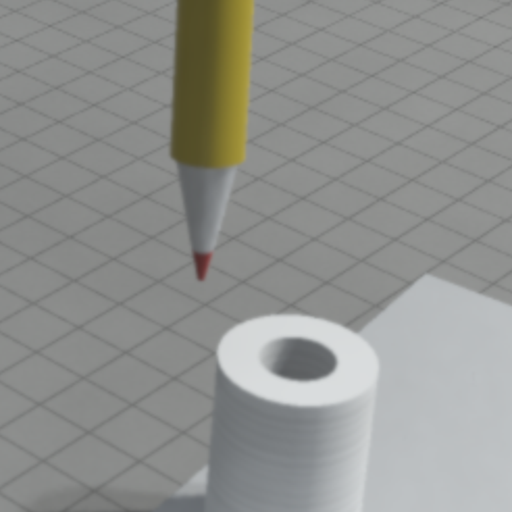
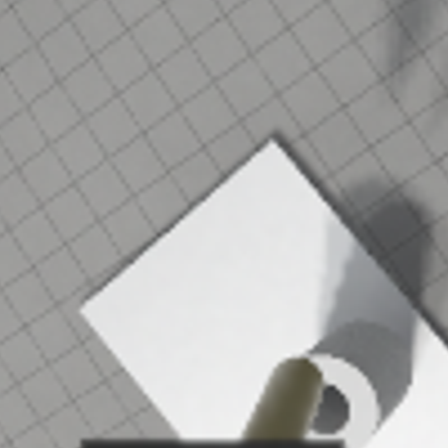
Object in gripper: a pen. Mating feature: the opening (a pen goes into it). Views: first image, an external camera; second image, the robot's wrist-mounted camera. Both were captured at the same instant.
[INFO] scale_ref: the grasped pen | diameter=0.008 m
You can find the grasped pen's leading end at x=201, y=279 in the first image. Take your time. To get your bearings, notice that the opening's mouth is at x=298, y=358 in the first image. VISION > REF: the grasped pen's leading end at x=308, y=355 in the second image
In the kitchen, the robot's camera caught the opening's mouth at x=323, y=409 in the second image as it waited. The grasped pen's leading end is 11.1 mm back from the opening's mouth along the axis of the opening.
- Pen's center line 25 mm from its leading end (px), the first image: x=212, y=56
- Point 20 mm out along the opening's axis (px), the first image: x=314, y=202
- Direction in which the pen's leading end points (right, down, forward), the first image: [-0.03, 0.96, 0.29]
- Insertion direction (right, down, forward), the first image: [-0.04, 0.89, 0.45]
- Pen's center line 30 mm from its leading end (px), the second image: x=282, y=418
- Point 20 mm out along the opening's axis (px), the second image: x=287, y=445
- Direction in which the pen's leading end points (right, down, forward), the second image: [0.17, -0.03, 0.99]
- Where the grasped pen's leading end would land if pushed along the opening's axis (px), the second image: x=327, y=338
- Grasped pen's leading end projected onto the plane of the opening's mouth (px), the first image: x=194, y=365
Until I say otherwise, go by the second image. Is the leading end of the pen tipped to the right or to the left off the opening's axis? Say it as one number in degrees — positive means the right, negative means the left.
-10
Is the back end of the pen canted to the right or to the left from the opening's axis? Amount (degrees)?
Right, 10°
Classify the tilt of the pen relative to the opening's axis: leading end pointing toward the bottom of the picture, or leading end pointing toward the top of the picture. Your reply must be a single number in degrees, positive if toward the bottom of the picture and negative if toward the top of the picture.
-2
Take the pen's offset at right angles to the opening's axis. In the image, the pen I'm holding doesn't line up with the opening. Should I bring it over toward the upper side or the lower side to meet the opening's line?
lower
